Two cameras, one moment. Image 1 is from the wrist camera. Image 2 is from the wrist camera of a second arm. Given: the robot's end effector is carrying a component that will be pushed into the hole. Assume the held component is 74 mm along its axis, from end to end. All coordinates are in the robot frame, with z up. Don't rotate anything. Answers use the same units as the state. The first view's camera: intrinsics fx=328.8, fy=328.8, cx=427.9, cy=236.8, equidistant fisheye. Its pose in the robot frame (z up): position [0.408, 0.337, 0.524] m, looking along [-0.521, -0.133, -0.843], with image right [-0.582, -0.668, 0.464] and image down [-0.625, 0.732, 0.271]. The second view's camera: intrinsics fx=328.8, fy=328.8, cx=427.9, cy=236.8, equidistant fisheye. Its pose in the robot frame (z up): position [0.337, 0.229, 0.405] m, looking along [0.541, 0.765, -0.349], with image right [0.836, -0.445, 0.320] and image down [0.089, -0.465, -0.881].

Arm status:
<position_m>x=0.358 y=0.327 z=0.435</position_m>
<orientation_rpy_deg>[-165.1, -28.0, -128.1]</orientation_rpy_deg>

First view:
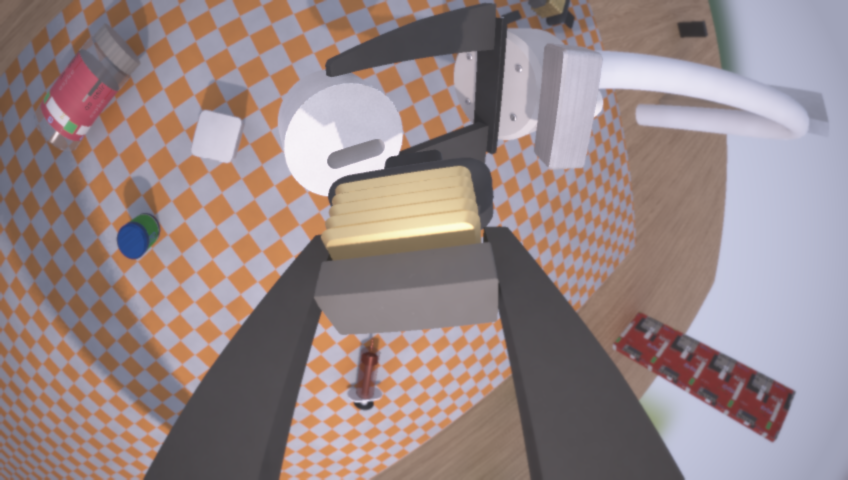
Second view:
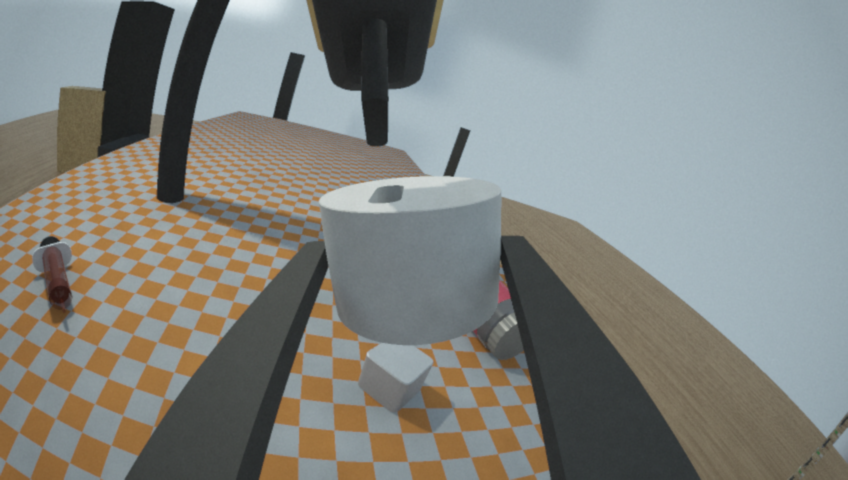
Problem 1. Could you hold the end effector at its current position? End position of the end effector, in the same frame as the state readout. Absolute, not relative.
x=0.358 y=0.327 z=0.435
